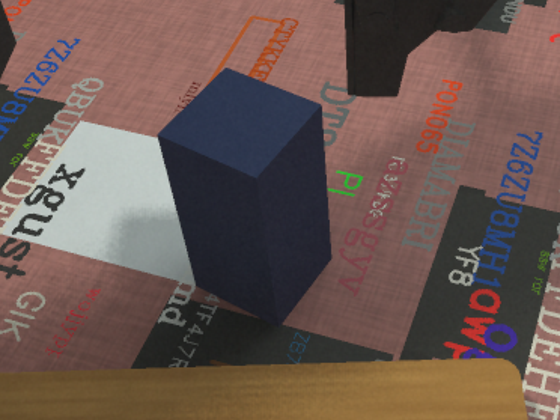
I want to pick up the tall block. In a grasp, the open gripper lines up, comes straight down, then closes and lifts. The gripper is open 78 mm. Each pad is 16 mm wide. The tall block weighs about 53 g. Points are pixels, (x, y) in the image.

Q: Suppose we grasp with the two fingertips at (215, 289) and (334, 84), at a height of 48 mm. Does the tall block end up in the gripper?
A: Yes.
